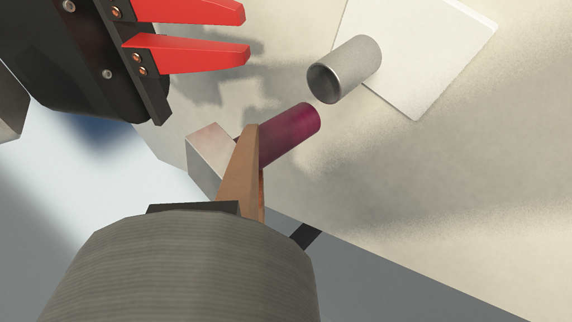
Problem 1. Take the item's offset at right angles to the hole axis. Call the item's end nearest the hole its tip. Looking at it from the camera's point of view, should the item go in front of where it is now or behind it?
front

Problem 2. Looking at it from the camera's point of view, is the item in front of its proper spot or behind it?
behind

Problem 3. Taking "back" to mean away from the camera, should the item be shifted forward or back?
forward

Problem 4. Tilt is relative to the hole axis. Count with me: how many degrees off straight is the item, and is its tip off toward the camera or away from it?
7 degrees, away from the camera.

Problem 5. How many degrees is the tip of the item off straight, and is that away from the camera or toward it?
7°, away from the camera

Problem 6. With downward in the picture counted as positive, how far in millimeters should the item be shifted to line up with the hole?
-11 mm

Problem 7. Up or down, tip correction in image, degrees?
Up 5°

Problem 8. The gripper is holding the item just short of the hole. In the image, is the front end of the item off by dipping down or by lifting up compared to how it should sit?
down
